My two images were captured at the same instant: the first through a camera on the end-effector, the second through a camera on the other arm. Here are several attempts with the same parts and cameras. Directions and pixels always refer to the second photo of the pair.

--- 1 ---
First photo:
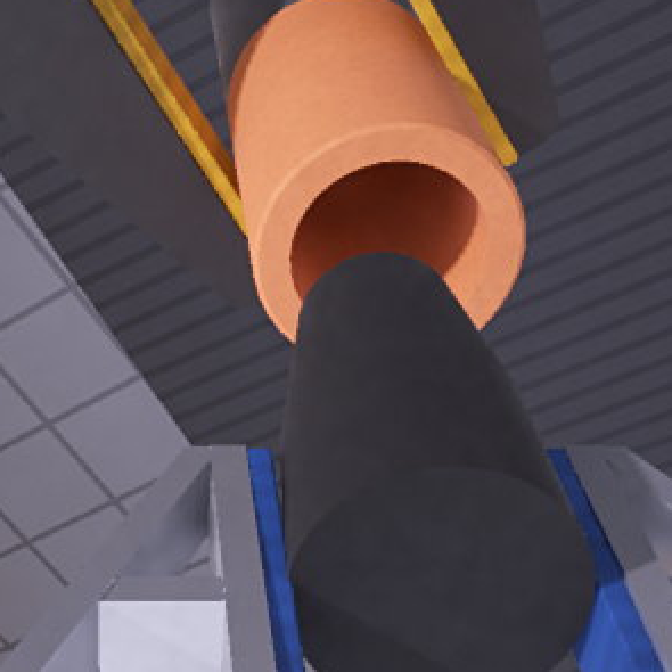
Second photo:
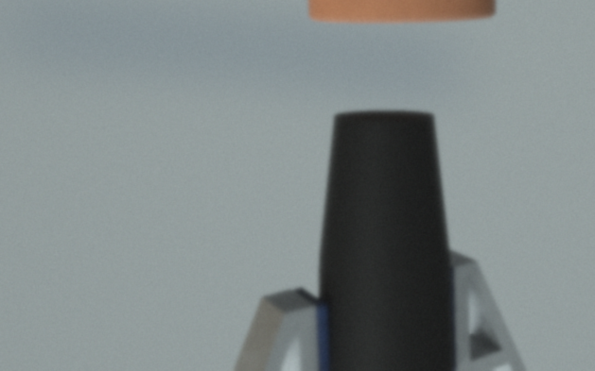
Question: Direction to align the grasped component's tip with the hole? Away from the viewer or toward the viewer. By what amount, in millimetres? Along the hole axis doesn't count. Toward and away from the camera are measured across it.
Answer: Away, 1.3 mm
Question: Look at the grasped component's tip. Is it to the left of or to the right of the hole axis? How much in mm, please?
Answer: Left, 2.3 mm
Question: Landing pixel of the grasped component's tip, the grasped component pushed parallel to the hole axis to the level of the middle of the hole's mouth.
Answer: (382, 18)
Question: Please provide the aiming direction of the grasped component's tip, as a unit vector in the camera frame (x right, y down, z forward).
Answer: [0.00, -1.00, -0.07]

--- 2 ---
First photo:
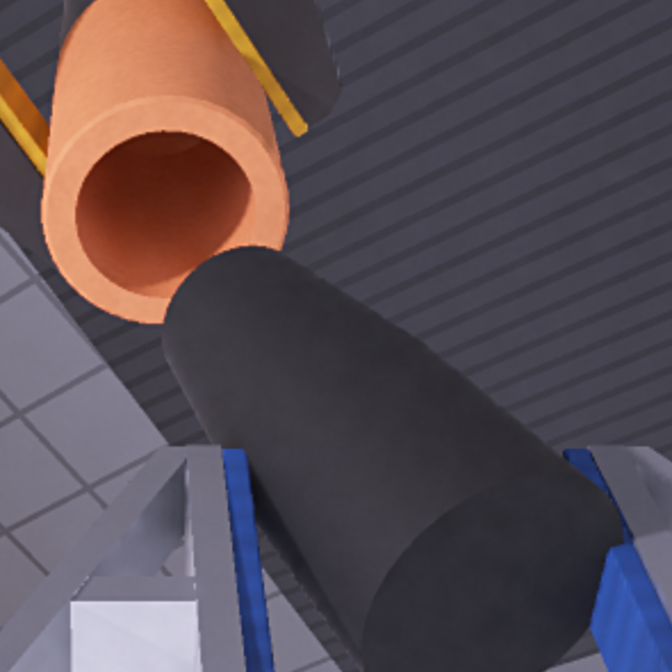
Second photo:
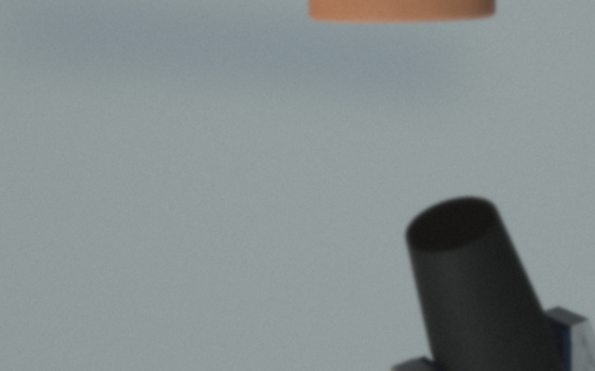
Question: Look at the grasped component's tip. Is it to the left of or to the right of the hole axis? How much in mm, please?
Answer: Right, 5.6 mm
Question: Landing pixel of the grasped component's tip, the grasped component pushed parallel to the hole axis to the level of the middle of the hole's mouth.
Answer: (449, 16)
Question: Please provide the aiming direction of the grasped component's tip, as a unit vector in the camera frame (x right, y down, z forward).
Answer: [-0.30, -0.89, -0.35]

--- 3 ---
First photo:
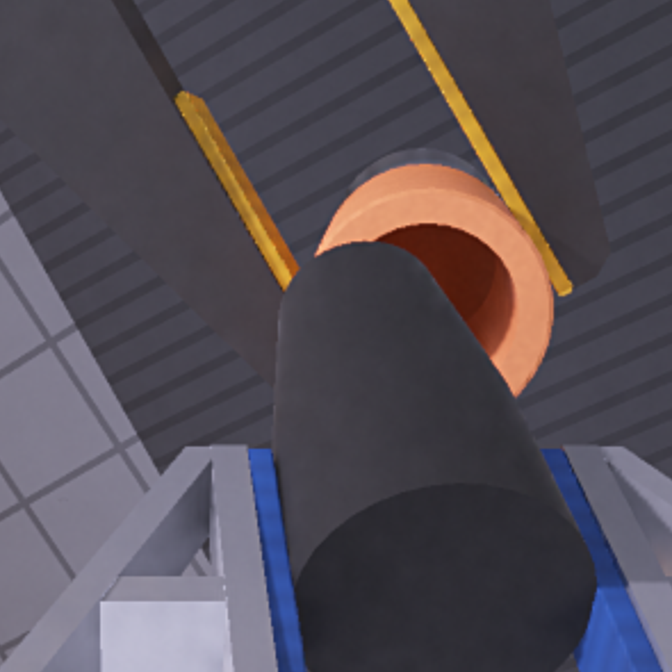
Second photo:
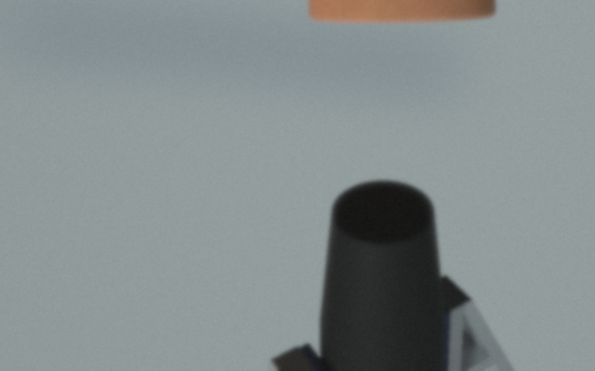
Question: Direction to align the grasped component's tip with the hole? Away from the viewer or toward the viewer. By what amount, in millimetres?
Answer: Away, 5.7 mm
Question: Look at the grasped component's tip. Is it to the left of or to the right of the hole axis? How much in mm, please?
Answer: Left, 2.6 mm
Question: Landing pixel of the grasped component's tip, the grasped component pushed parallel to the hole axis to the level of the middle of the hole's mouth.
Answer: (379, 20)
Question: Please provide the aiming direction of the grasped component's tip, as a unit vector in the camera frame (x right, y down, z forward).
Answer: [0.01, -0.87, -0.49]

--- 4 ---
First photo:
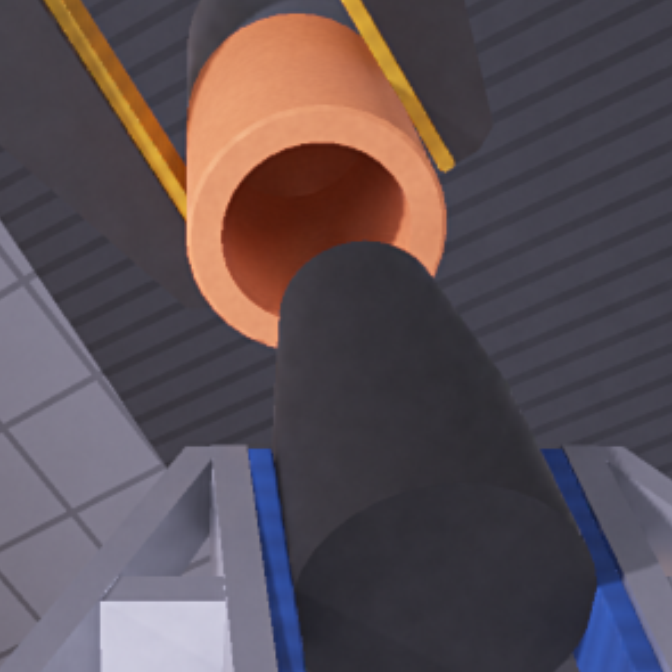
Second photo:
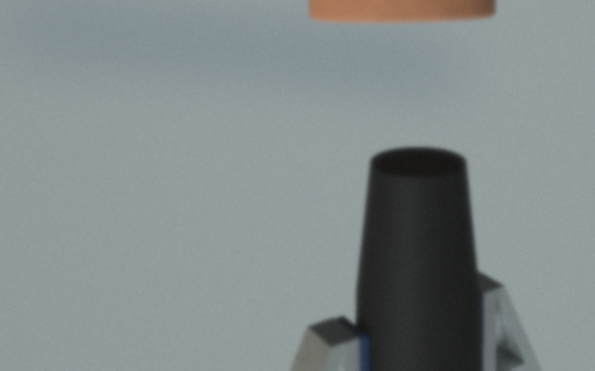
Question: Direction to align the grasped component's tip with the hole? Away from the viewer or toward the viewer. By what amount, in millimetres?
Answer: Toward, 0.8 mm
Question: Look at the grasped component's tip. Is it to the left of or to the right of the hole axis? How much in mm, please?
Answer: Right, 1.7 mm
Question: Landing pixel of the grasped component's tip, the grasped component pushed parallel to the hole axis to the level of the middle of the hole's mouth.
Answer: (416, 16)
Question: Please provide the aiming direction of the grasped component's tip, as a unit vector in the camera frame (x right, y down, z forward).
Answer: [0.00, -0.97, -0.23]

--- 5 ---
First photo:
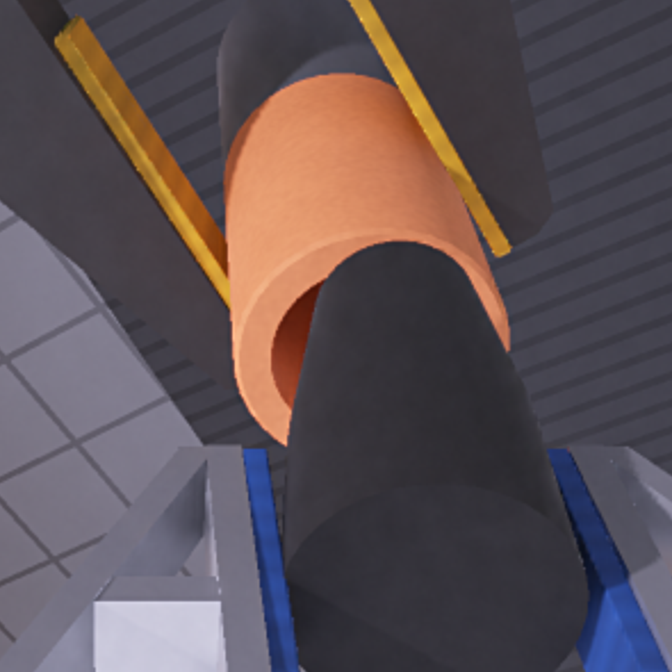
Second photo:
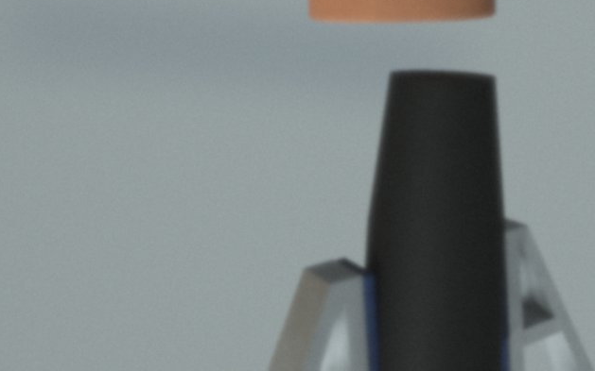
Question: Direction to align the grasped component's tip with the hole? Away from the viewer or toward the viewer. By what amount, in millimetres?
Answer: Away, 5.5 mm
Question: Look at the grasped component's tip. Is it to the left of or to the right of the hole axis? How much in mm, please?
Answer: Right, 4.5 mm
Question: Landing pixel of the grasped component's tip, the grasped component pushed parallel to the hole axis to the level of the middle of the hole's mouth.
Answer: (441, 19)
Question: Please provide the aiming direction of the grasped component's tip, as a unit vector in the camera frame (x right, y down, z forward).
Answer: [0.04, -0.99, -0.10]

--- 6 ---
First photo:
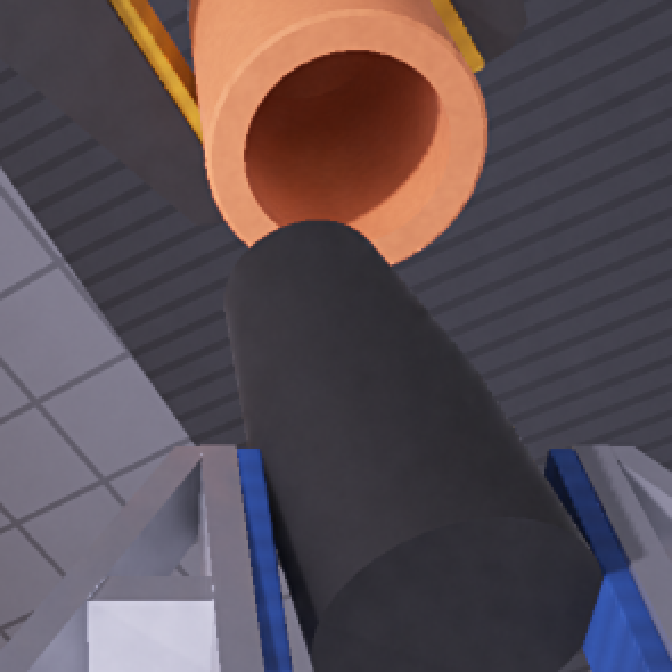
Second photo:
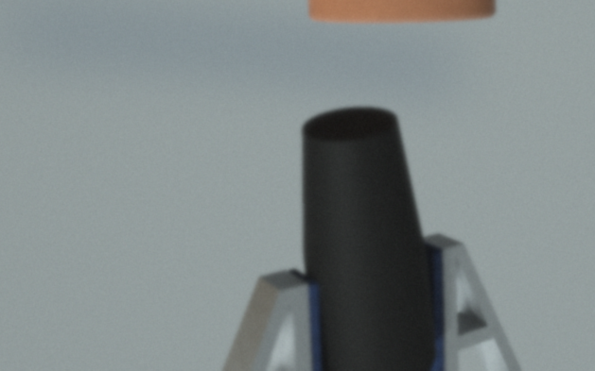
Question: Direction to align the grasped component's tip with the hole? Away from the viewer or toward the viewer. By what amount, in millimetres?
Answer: Toward, 2.2 mm
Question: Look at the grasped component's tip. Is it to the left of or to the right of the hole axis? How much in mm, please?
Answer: Left, 6.5 mm
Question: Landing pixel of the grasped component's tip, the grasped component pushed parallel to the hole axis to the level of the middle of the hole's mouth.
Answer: (347, 17)
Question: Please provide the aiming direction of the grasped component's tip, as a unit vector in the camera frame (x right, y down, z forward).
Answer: [-0.08, -0.95, -0.31]
